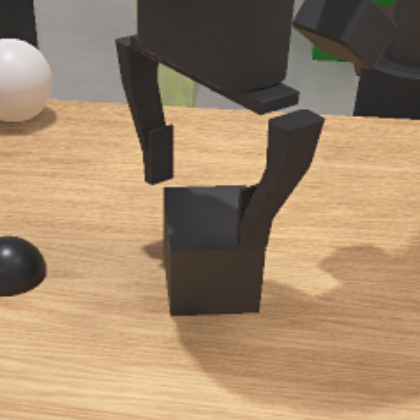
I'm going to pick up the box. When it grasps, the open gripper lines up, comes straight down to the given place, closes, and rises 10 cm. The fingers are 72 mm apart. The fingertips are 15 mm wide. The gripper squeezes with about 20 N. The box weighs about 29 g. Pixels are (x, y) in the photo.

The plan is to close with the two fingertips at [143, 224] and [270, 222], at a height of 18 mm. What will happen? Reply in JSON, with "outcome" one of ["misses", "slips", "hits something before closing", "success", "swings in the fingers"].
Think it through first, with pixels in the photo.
Way in: clear.
The fingers overlap it by 22 mm from their tips.
Width at the pads: 45 mm
Once gripped, the pads press on it head-on.
Weight: about 29 g
Center of mass: [209, 248], 29 mm horizontally from the middle of where it's gripped
The pads can hold that.
Answer: {"outcome": "success"}
